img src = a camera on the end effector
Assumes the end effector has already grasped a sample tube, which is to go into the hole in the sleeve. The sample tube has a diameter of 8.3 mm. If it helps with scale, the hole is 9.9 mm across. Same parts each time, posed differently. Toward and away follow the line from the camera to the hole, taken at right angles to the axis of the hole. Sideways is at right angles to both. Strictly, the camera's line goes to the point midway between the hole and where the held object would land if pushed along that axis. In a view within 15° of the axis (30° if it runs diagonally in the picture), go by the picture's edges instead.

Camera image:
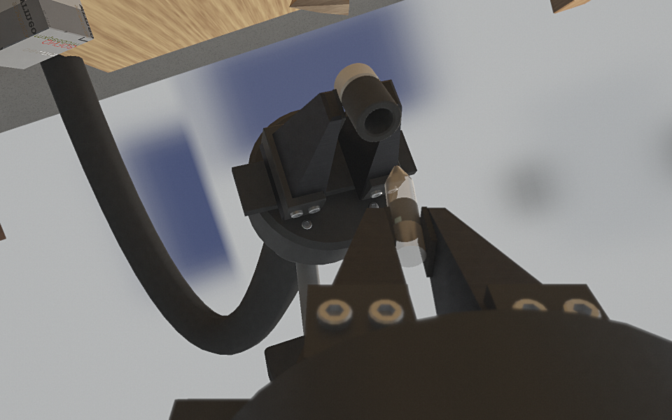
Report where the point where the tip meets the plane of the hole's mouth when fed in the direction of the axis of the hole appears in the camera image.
(373, 130)
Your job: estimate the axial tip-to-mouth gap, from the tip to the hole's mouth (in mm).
20.4 mm

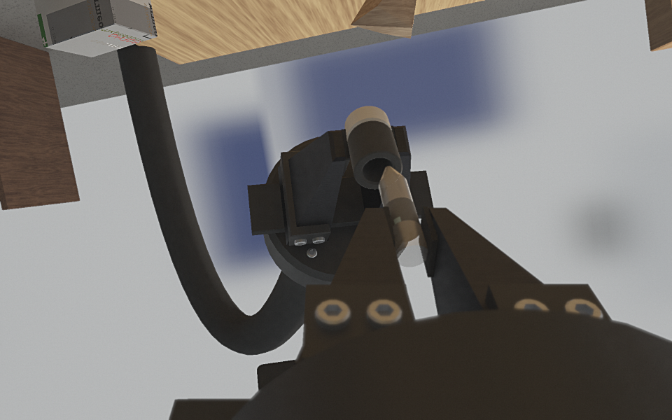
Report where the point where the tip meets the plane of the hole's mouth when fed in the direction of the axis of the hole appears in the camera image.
(384, 156)
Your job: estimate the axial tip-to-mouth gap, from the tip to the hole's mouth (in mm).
6.0 mm

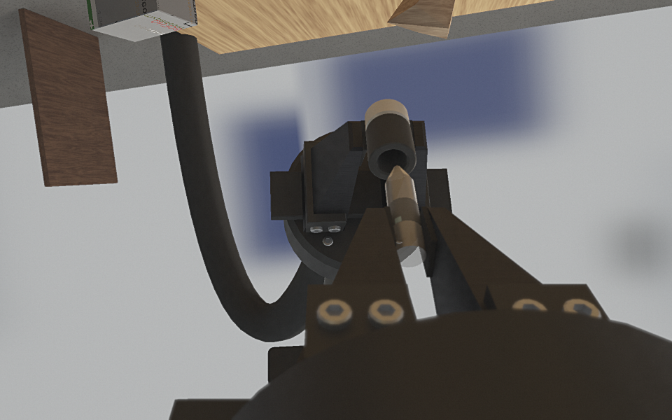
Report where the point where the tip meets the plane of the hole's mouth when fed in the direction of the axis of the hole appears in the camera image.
(393, 146)
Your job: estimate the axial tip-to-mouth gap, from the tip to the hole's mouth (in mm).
10.9 mm

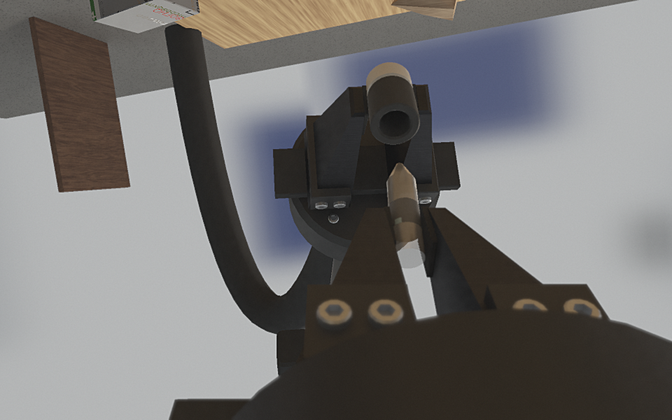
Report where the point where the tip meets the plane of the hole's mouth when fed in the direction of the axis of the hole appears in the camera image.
(394, 135)
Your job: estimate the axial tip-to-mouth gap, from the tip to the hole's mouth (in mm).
15.1 mm

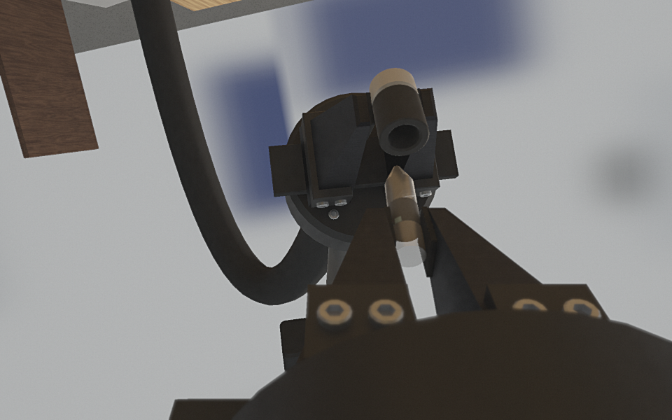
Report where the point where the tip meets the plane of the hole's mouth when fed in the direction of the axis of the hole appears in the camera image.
(391, 145)
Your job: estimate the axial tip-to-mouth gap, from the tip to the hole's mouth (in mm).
9.9 mm

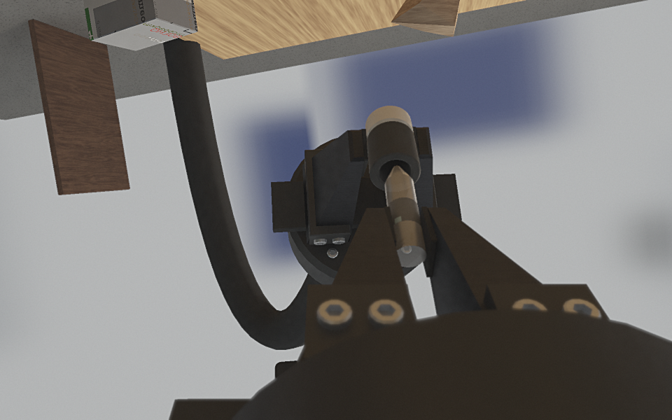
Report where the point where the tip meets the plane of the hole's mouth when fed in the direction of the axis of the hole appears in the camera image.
(396, 165)
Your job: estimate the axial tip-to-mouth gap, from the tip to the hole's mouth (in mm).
1.2 mm

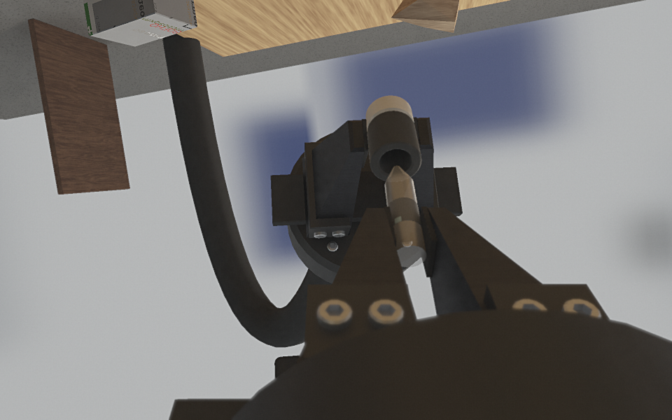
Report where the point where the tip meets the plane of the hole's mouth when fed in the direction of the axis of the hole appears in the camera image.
(395, 163)
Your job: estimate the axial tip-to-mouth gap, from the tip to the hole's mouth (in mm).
2.4 mm

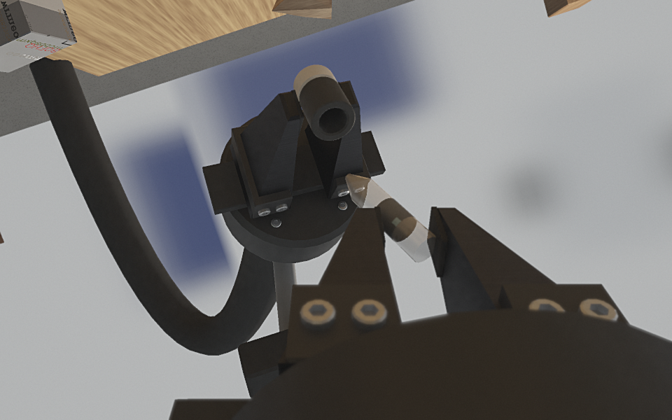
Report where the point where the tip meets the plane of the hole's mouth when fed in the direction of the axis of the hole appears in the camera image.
(322, 124)
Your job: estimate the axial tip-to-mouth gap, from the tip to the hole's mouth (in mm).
28.6 mm
